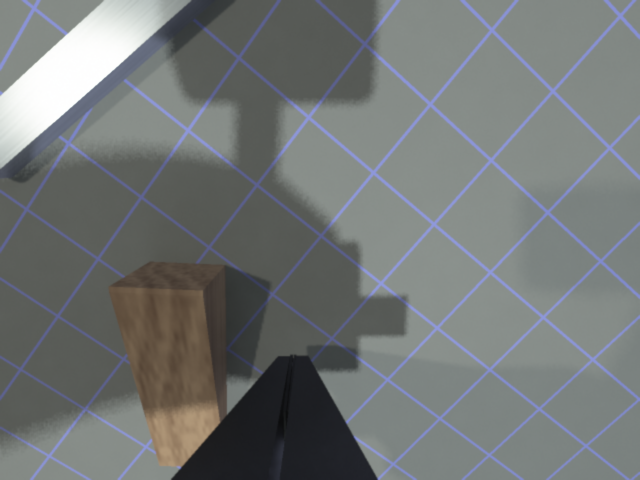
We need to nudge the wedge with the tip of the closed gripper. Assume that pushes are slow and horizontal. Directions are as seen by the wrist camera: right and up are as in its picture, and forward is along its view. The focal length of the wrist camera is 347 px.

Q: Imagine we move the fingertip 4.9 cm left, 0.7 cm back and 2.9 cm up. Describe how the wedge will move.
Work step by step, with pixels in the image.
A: The push goes from [293, 366] to [165, 298].
In the image, it goes mostly left.
The center of mass is at [181, 354]. Projected to the push's height, it's at [177, 361].
The push's line passes above the center of mass.
Pushing left, above the center of mass, turns it counterclockwise.
Answer: It slides, and turns counterclockwise by about 30° (seen from above).
